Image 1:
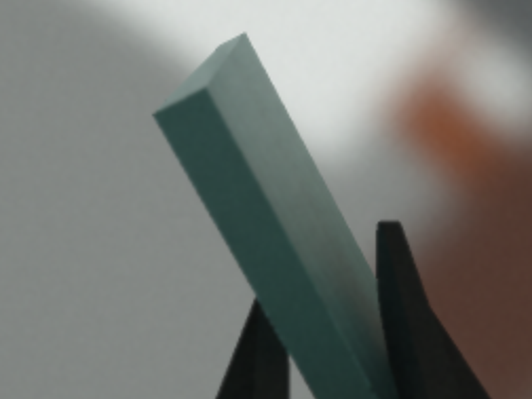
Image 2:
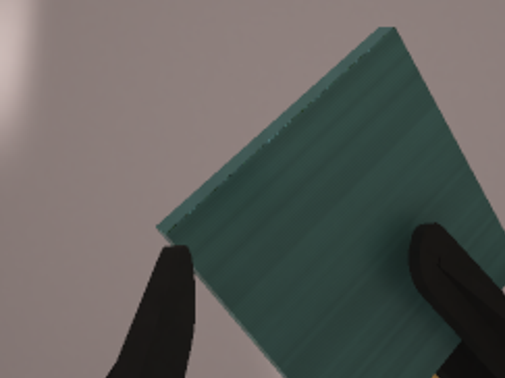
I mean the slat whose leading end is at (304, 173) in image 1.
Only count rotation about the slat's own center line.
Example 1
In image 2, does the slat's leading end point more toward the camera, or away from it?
Toward
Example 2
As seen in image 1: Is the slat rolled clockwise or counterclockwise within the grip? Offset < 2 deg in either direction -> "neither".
Counterclockwise
